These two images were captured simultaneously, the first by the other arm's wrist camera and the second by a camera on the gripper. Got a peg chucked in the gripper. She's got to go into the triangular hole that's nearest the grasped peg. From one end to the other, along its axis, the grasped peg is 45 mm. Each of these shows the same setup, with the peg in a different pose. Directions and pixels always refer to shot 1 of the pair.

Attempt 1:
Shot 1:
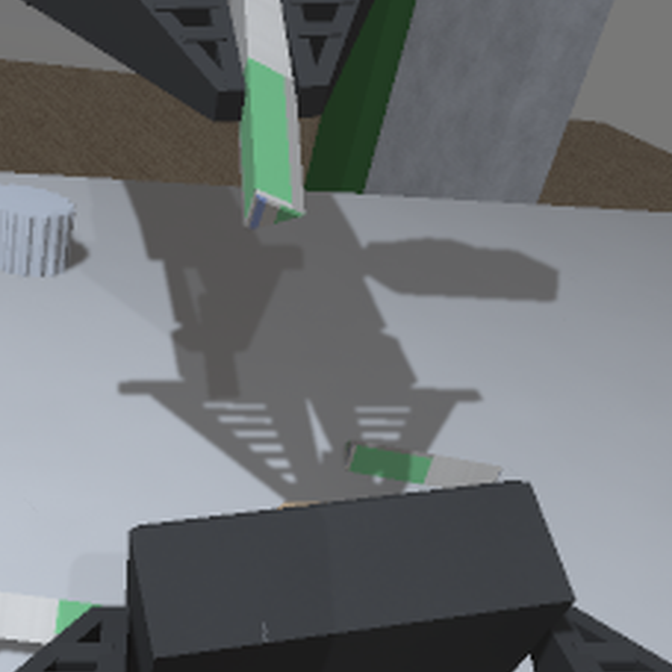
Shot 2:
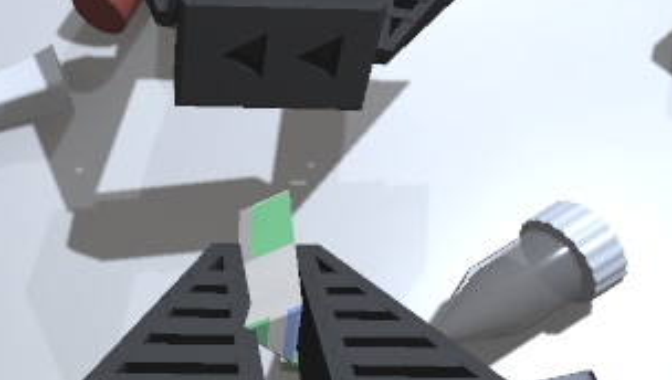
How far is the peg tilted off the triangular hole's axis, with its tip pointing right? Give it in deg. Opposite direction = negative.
-12
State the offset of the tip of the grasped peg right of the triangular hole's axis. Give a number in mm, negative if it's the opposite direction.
1.5
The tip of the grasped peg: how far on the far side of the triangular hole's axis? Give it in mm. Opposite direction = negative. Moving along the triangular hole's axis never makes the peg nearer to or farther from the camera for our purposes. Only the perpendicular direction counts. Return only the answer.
0.5
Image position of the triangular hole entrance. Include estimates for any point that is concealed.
(358, 550)

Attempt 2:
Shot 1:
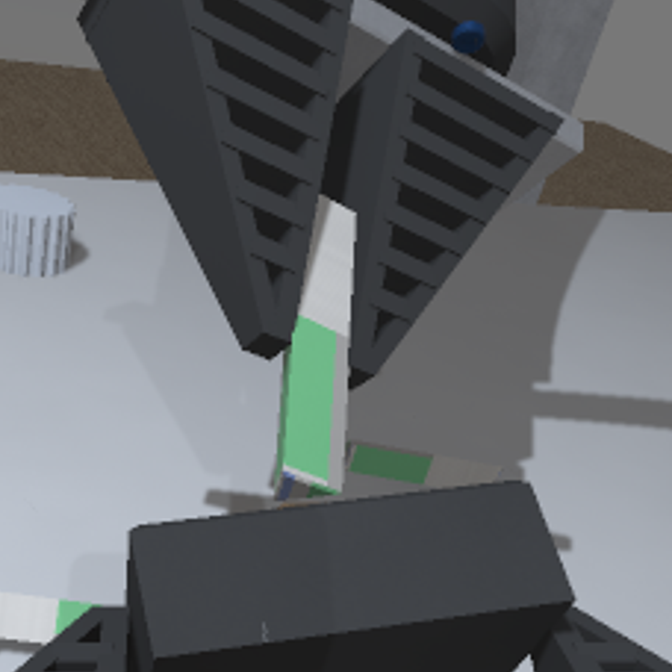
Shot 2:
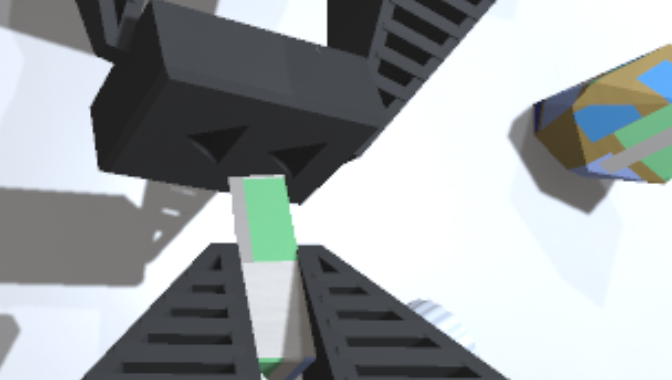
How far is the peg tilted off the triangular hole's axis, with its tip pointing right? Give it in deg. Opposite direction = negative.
-18
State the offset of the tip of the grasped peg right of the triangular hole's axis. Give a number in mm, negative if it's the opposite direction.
-5.5
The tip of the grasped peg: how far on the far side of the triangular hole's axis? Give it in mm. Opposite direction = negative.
-2.6
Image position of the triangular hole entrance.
(358, 550)
